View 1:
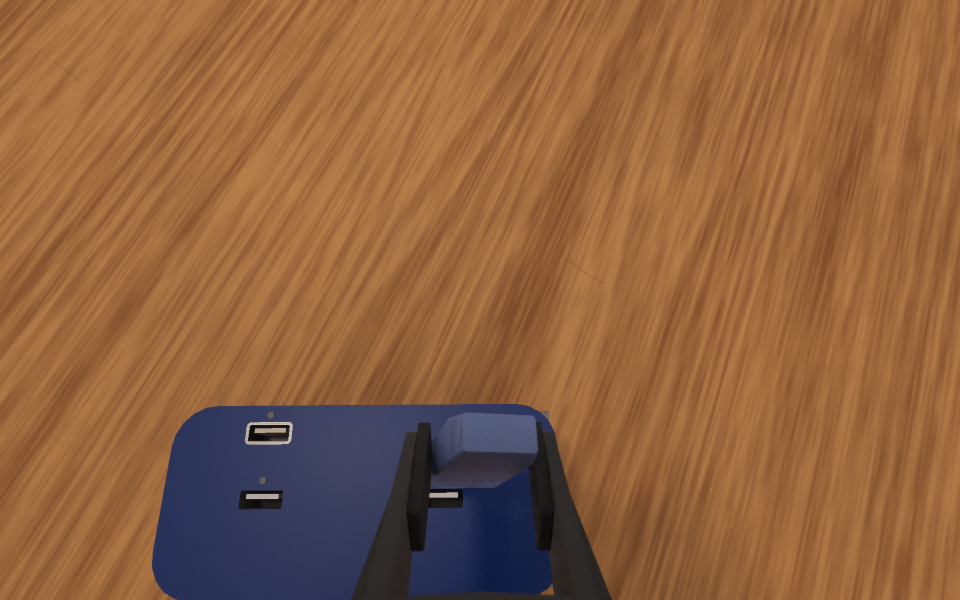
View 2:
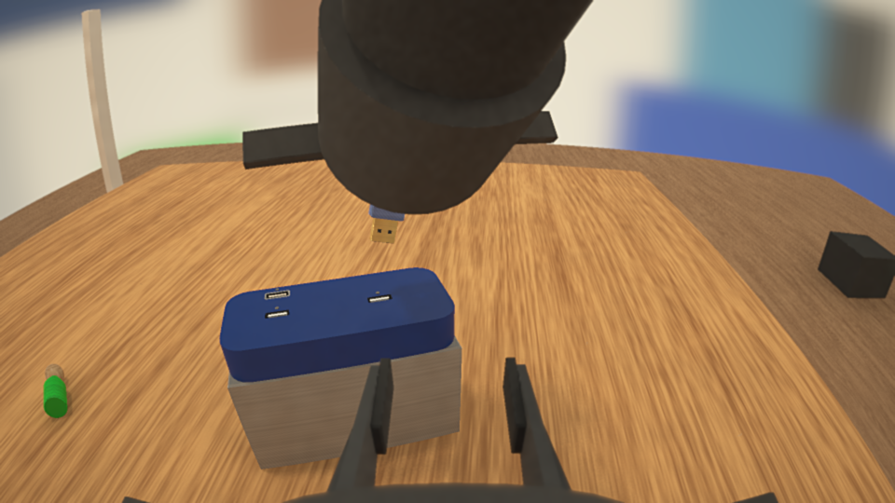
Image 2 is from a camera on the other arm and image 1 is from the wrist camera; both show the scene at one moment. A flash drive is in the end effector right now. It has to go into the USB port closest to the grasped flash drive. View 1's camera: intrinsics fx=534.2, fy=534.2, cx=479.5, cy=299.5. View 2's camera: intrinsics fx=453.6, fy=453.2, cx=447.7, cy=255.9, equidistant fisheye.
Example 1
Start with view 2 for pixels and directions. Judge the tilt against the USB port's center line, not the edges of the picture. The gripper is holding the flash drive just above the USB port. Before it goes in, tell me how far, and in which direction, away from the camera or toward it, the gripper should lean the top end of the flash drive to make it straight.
11 degrees, toward the camera
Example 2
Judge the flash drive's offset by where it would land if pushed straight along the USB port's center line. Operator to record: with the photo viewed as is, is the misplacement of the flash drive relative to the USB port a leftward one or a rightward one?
Rightward
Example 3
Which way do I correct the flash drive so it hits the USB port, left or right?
left
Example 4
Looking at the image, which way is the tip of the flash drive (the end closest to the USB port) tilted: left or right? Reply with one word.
left
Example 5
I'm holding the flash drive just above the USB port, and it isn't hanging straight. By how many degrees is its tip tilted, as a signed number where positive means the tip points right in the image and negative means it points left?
-13°
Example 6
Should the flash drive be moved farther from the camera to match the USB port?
No
